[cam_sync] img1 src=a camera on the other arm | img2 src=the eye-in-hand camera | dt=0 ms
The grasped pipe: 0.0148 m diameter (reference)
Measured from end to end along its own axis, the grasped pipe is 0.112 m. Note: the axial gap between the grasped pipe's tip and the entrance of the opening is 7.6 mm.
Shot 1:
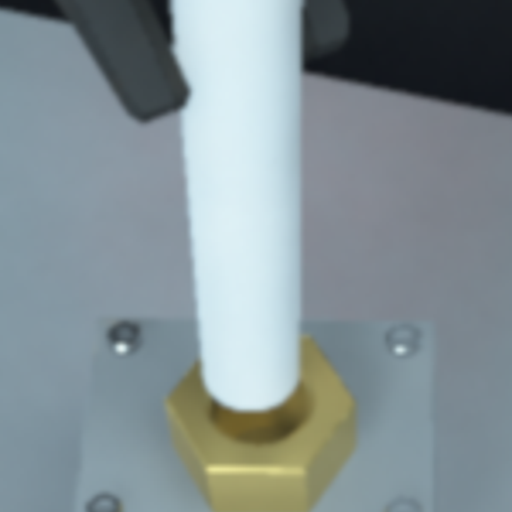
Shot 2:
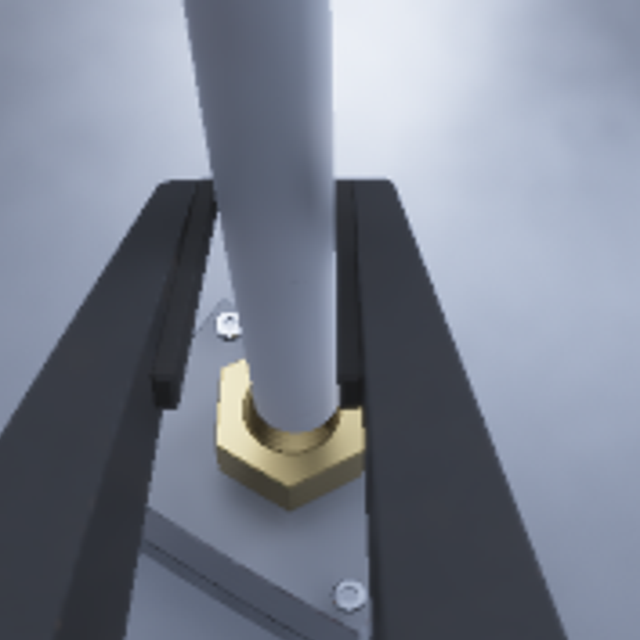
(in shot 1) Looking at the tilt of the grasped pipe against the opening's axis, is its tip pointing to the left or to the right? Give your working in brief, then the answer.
Tip at [251, 371]
50 mm back along its center line: [241, 124]
If it were straight, that would be at [226, 131]
The difference has a component of 15.3 px to the right
At about 7.97 px/mm, that's 15.3 / 7.97 = 1.9 mm
Its rear end leans asin(1.9 / 50) = 2° that way, so its tip points to the left
So: Left
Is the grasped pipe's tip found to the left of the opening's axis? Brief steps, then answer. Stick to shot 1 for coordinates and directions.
Tip at [251, 371], opening at [260, 399]
Gap along the axis ≈ 7.6 mm
Pushed straight in, it lands at [254, 400]
Its miss has a component of 5.9 px to the left
Scale that way ≈ 6.29 px/mm
Offset = 5.9 / 6.29 = 0.9 mm
So: Yes
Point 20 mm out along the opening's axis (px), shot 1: [252, 320]
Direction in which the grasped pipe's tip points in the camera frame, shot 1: [-0.01, 0.50, 0.87]
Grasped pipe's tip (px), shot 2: [296, 393]
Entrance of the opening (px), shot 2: [291, 409]
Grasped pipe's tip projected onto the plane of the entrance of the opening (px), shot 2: [296, 411]
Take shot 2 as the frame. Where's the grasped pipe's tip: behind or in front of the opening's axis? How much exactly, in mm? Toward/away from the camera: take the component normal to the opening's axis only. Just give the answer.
0.4 mm in front
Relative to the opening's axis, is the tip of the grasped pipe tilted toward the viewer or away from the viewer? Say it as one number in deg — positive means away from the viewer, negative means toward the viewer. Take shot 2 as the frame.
0
